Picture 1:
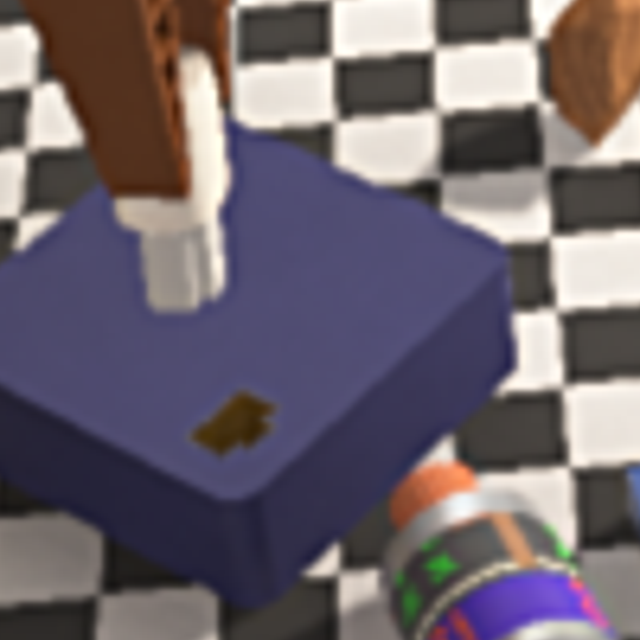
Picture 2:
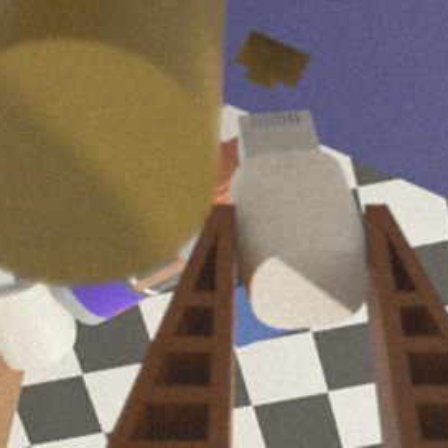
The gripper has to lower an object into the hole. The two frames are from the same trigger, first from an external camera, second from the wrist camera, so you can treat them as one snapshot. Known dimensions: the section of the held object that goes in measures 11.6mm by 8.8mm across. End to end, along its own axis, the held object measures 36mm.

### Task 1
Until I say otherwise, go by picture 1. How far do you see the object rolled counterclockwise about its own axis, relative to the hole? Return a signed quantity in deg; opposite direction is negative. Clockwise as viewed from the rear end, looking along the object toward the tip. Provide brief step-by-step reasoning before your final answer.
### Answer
Across its tip, its midline runs from (153, 285) to (213, 289)
Matched to the hole, that would run from (160, 277) to (206, 297)
So it's rolled about 27° counterclockwise
So: 27

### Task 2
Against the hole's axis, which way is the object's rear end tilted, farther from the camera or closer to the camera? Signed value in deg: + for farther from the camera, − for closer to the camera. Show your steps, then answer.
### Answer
If it were straight, the object would be seen about 49° from end-on
It's seen about 55° from end-on
Its rear end leans 55 - 49 = 6° farther from the camera, so its tip points closer to the camera
So: 6

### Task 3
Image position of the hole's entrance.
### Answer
(232, 423)

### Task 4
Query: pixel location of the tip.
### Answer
(183, 287)

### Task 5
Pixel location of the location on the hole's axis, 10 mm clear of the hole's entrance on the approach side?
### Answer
(223, 374)

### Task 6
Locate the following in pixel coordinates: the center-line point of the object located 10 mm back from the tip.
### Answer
(176, 229)

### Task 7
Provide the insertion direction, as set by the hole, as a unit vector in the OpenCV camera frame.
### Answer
[0.07, 0.77, 0.63]

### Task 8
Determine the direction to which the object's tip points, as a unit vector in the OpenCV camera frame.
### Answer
[0.04, 0.84, 0.54]

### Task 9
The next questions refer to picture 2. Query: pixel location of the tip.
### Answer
(273, 129)

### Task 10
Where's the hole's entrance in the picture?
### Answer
(273, 58)

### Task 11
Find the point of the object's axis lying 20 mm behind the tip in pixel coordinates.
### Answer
(292, 210)

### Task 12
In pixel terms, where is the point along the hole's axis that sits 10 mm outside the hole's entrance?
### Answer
(273, 89)

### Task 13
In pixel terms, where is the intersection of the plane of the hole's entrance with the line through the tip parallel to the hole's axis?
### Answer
(271, 42)

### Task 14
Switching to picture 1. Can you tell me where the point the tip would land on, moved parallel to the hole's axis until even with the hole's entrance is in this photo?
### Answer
(209, 423)

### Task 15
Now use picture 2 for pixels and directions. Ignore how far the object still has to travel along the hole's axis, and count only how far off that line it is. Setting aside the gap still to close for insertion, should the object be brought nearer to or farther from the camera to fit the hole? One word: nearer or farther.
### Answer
farther

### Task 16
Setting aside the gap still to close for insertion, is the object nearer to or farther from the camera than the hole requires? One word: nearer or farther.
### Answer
nearer

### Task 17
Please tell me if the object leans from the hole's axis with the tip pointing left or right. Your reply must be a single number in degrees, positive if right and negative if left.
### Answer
-7

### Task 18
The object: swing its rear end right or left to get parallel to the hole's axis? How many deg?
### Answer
7° left
